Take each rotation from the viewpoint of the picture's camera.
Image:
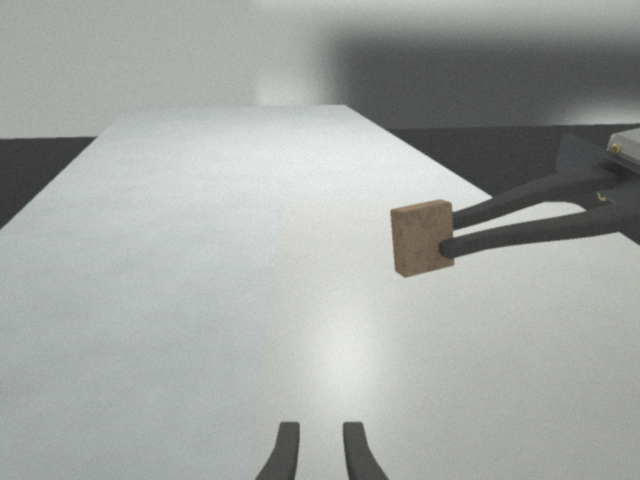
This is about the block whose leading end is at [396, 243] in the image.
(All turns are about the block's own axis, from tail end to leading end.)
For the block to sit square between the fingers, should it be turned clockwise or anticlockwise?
clockwise

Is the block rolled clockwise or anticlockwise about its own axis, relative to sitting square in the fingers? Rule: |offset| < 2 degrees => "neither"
anticlockwise
